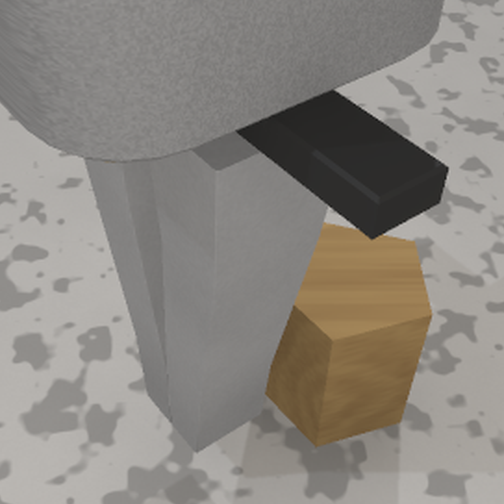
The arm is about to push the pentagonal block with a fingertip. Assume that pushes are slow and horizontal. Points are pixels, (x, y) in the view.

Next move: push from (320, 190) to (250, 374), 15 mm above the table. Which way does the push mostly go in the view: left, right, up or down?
down

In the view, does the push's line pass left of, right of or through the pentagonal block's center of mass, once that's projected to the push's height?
Left of it

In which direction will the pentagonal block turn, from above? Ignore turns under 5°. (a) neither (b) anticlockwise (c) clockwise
b
